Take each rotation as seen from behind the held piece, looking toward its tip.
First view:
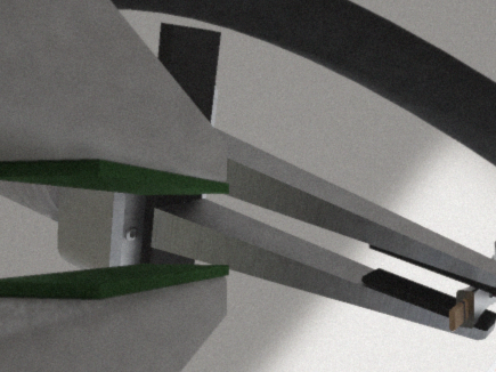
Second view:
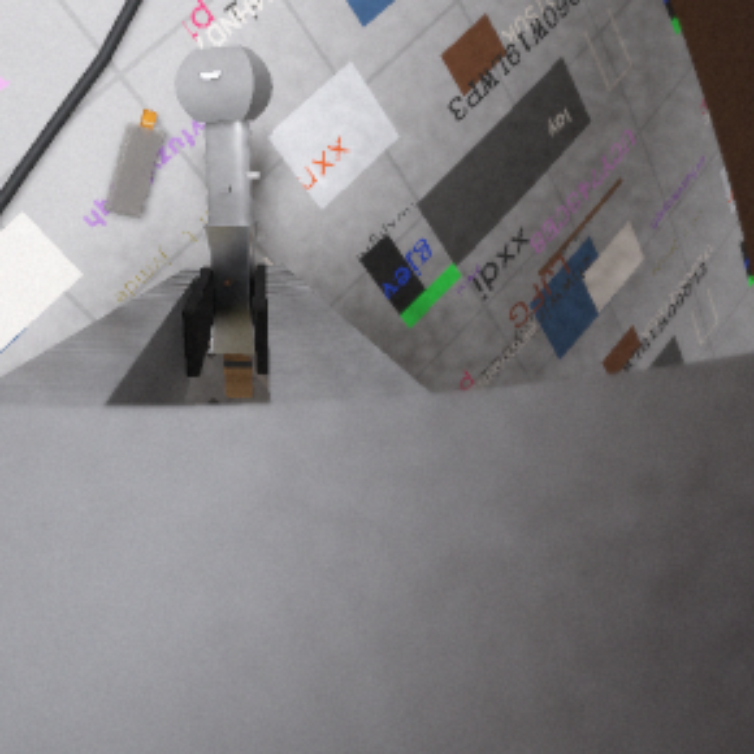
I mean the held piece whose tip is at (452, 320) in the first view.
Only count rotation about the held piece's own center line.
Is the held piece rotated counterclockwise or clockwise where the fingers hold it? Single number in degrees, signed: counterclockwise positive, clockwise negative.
-15
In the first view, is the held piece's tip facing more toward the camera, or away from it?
Toward
